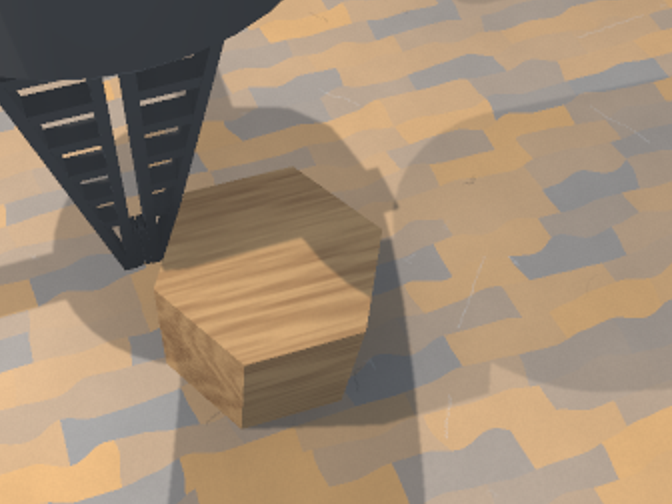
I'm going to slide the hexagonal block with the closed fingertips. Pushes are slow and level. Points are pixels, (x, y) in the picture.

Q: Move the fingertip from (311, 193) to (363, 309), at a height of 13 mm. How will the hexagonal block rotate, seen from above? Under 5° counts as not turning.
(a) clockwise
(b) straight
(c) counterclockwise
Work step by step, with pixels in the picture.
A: In the picture, it goes mostly down.
The center of mass is at (266, 301). Projected to the push's height, it's at (265, 313).
The push's line passes right of the center of mass.
Pushing down, right of the center of mass, turns it clockwise.
Answer: a
